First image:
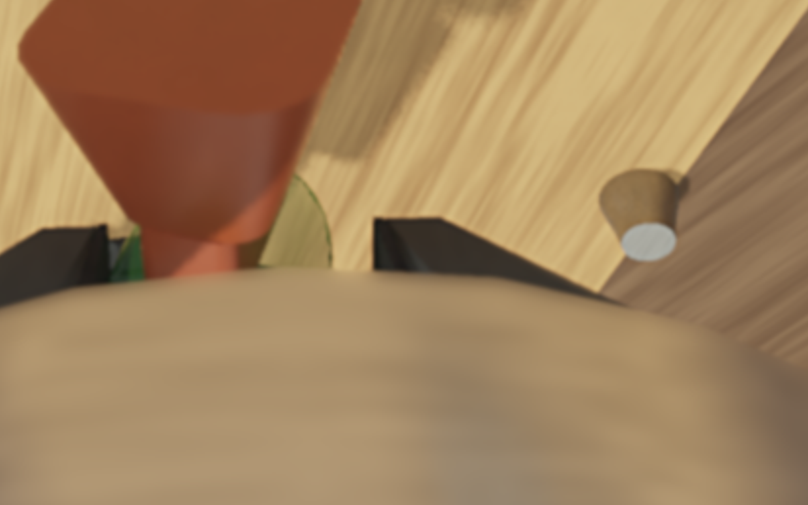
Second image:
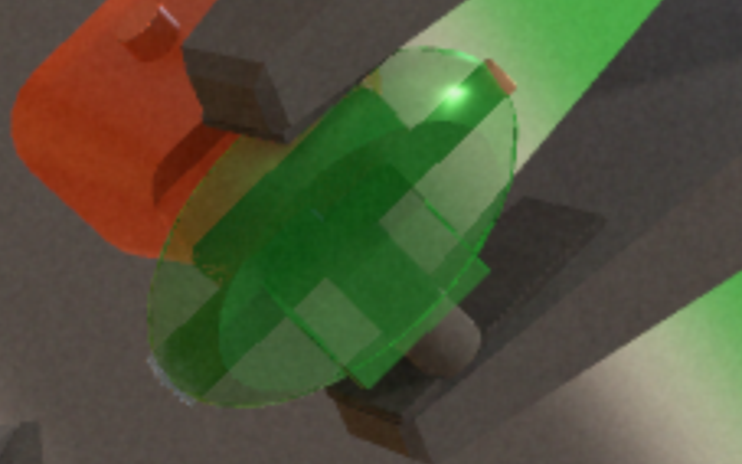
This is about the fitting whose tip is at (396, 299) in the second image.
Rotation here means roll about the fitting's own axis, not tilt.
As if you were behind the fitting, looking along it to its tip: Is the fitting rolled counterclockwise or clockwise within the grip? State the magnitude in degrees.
18 degrees clockwise
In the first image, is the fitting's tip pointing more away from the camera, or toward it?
Away
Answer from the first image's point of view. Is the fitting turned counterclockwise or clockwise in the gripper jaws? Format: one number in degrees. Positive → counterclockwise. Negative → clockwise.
-18
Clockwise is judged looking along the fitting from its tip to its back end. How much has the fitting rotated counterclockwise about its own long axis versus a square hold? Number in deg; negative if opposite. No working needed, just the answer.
18
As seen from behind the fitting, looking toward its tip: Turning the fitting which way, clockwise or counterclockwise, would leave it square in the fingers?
Counterclockwise
